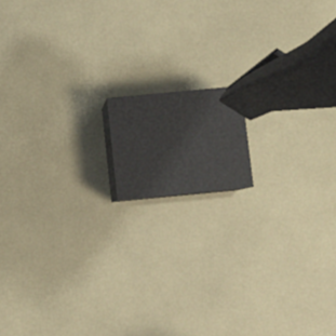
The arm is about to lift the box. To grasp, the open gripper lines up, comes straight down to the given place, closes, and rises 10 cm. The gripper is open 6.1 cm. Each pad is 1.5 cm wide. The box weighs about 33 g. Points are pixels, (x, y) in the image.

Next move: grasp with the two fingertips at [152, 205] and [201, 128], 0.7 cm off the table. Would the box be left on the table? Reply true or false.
true
